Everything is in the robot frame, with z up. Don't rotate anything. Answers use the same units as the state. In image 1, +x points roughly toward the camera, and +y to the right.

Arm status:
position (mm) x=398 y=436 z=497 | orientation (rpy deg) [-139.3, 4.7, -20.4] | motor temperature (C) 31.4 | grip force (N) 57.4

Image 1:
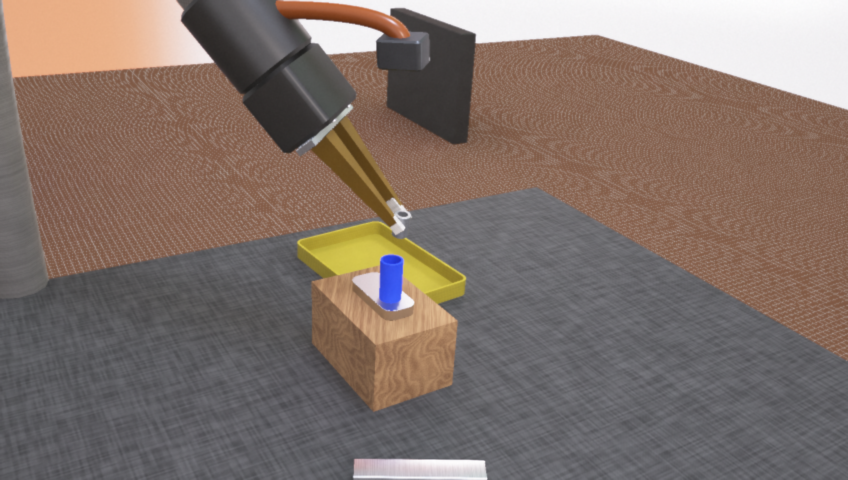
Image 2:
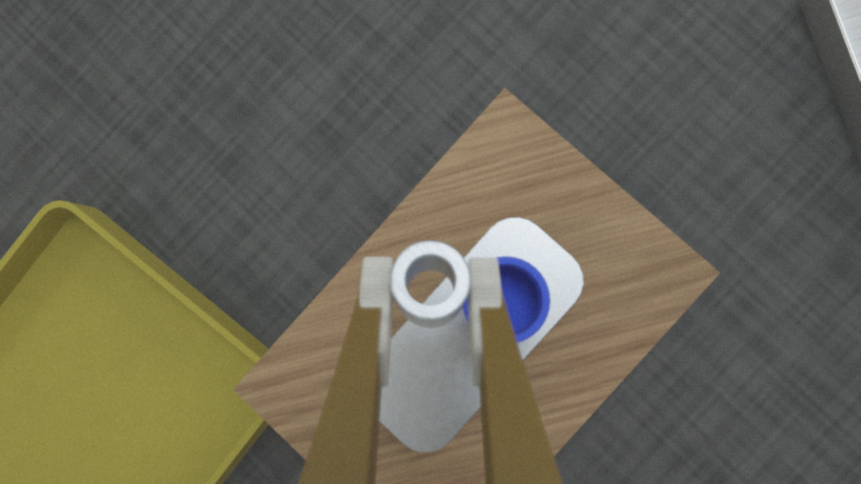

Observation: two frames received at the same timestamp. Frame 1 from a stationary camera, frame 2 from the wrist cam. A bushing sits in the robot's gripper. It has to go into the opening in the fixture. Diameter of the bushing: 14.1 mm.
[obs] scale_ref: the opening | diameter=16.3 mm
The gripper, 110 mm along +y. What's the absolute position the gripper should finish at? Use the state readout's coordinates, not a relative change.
x=398 y=546 z=497
